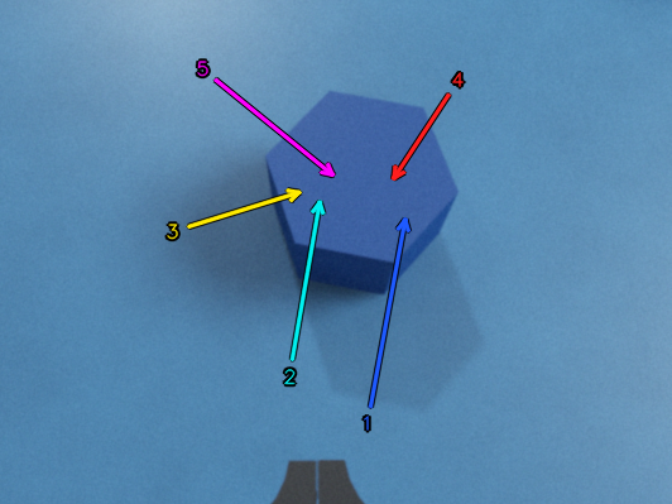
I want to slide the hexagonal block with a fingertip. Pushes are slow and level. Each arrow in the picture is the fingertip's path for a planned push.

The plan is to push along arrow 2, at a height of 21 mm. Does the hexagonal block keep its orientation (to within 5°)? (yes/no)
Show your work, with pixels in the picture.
The push goes from [292, 359] to [319, 202].
In the picture, it goes mostly up.
The center of mass is at [357, 197].
The push's line passes left of the center of mass.
Pushing up, left of the center of mass, turns it clockwise.
Answer: no
